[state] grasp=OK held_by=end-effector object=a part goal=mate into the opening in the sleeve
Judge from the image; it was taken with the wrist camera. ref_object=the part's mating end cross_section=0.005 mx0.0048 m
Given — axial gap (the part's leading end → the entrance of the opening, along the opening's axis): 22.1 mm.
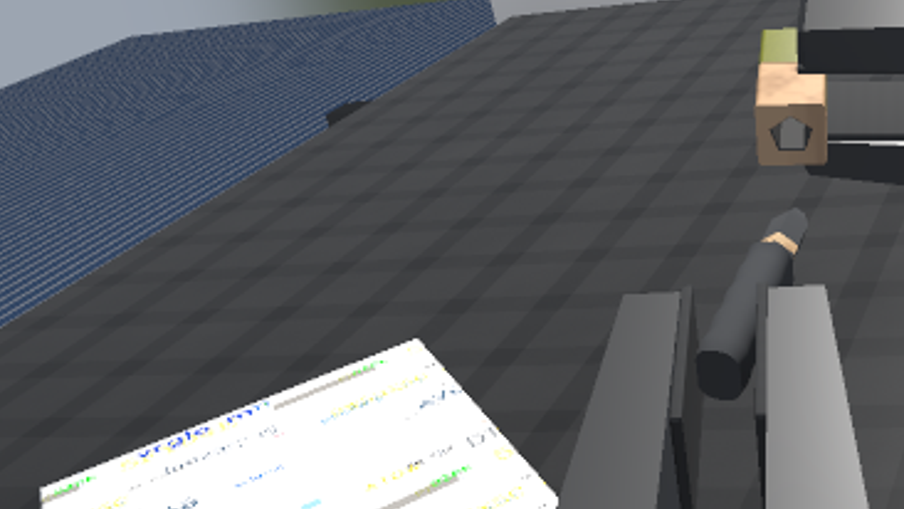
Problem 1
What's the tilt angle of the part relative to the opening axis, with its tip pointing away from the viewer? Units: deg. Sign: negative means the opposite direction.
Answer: -1
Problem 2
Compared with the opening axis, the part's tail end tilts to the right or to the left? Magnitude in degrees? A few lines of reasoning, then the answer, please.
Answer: Tip at (796, 215)
30 mm back along its center line: (723, 364)
If it were straight, that would be at (790, 370)
The difference has a component of 67.4 px to the left
At about 8.7 px/mm, that's 67.4 / 8.7 = 7.7 mm
Its tail end leans asin(7.7 / 30) = 15° that way, so its tip points to the right
=> 15 degrees left
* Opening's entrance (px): (791, 135)
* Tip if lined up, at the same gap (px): (787, 223)
